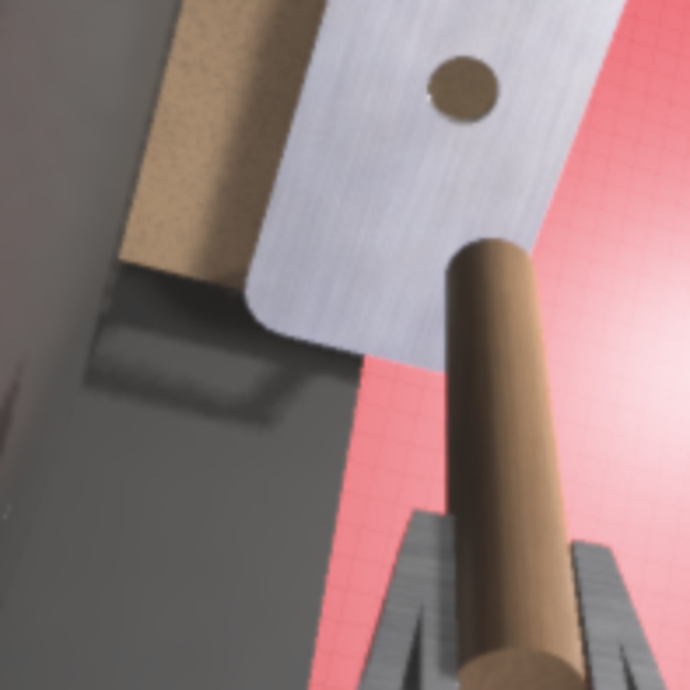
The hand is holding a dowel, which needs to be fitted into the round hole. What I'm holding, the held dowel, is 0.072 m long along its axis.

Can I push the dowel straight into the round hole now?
Not yet. Swing the dowel's back end 3° to the right and 5° toward the viewer, pivoting on its leading end. Move the dowel 1.1 mm toward the viewer. Then guide it straight in.
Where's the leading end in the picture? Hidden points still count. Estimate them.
x=490, y=277
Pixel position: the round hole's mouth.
x=463, y=90
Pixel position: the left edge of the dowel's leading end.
x=445, y=283
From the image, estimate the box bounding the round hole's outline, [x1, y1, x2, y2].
[427, 56, 499, 124]
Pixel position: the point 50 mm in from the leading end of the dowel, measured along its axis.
x=505, y=526
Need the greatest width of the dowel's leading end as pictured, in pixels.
91 px
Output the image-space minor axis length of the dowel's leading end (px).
77 px
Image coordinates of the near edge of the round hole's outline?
x=457, y=56
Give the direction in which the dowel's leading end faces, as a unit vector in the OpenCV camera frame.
[-0.05, -0.46, 0.89]
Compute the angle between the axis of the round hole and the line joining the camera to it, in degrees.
18°
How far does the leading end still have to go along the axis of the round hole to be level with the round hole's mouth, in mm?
81.6 mm
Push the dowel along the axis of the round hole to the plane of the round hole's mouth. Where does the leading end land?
x=462, y=96
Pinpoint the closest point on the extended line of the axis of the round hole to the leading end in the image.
x=492, y=270
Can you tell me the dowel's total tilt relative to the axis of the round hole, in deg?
6°
